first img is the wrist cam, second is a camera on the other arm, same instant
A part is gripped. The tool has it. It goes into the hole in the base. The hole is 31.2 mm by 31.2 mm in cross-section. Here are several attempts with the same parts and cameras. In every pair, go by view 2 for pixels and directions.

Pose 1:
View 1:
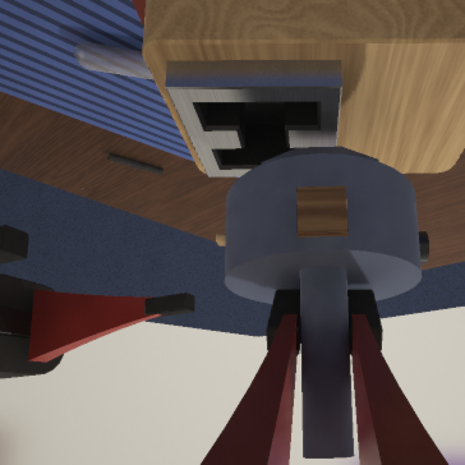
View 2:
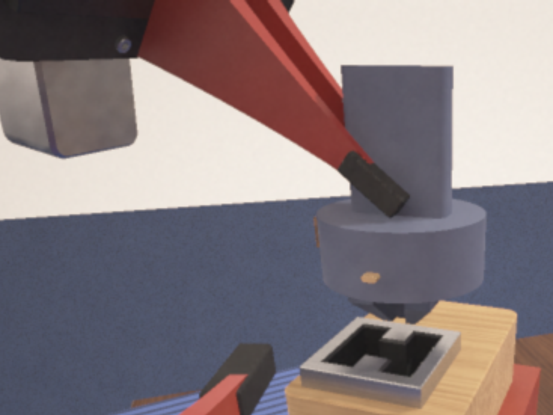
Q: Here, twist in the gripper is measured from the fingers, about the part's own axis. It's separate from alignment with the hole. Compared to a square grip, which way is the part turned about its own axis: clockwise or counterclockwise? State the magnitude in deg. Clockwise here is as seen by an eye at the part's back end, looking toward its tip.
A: 0.0 degrees

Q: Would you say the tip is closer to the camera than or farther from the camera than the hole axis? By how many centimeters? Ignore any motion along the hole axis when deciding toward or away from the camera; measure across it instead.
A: Farther, 1.4 cm
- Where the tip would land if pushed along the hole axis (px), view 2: (405, 329)

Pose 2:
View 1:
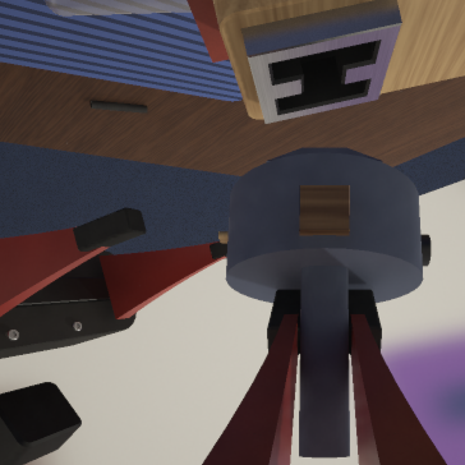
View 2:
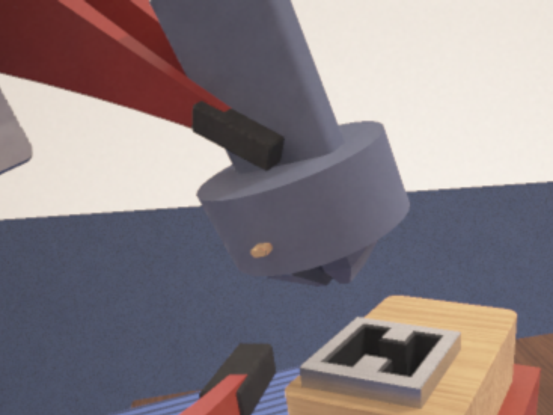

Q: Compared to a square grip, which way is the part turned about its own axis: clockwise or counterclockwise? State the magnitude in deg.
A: 0.0 degrees

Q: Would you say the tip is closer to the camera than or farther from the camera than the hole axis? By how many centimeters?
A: Closer, 0.1 cm
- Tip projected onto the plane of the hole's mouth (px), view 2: (348, 351)

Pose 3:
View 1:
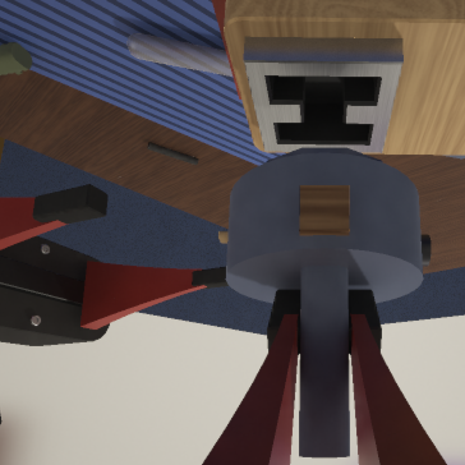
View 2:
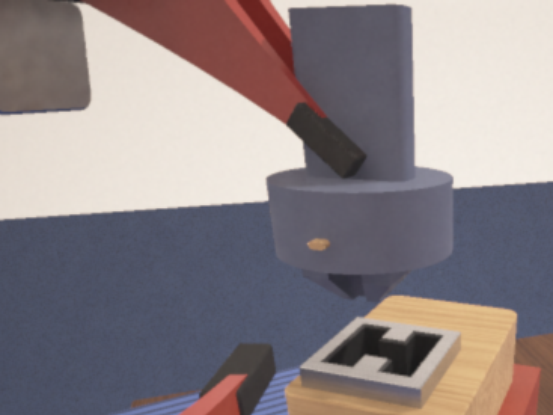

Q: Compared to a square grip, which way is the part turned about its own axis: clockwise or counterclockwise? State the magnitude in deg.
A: 0.0 degrees

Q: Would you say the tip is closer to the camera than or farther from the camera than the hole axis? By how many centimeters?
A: Farther, 0.3 cm
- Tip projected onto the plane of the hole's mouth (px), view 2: (371, 344)

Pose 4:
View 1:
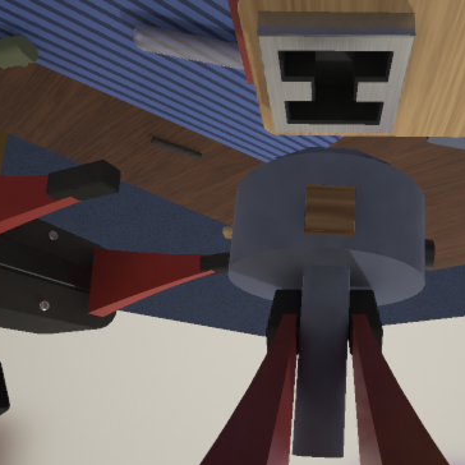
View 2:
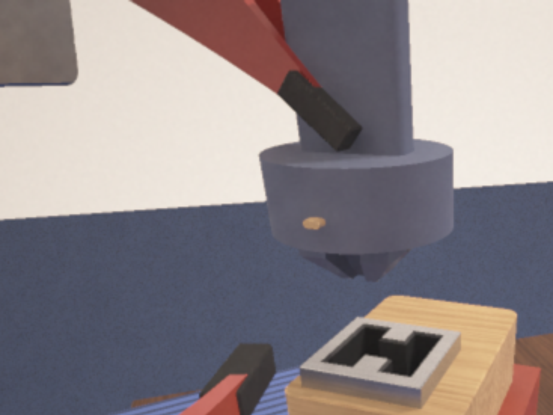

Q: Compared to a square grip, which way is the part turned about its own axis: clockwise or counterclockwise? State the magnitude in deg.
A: Clockwise, 0.6 degrees

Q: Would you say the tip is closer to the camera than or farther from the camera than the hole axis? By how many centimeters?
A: Farther, 0.2 cm
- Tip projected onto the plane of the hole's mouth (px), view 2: (372, 346)
